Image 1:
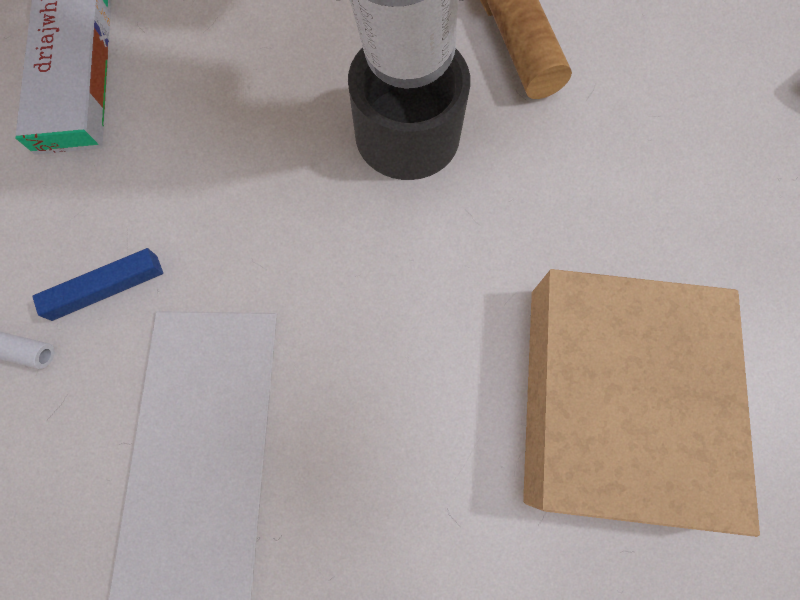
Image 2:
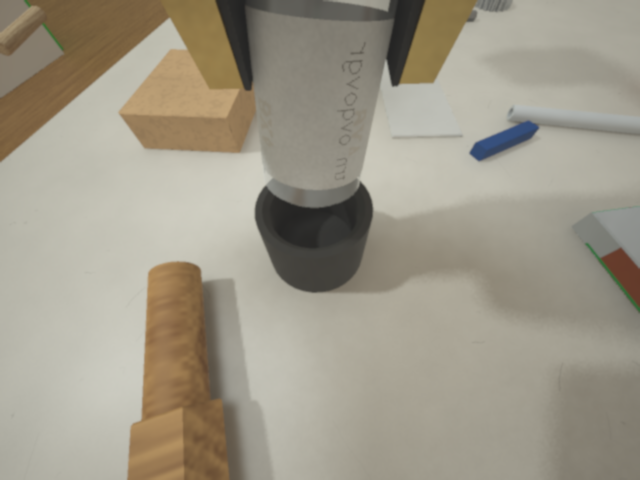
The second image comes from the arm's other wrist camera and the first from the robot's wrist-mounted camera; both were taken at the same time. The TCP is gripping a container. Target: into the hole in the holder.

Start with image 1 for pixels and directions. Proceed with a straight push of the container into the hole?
No. Swing the container's top 4.9° right and 11.5° away from the camera, pivoting on its lower end. Then push it straight in.
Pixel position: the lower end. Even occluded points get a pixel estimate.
(410, 48)
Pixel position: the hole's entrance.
(409, 78)
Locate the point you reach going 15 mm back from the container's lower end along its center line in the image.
(406, 16)
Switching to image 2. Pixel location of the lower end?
(311, 181)
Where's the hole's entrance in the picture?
(313, 205)
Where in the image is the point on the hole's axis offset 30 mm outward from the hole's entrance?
(308, 125)
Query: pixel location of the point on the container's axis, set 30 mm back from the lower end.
(318, 60)
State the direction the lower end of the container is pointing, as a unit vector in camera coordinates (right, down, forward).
[-0.07, 0.68, 0.73]
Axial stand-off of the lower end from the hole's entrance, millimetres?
12.1 mm
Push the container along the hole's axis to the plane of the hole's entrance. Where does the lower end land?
(313, 207)
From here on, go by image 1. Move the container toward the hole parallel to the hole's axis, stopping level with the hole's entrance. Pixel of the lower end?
(409, 76)
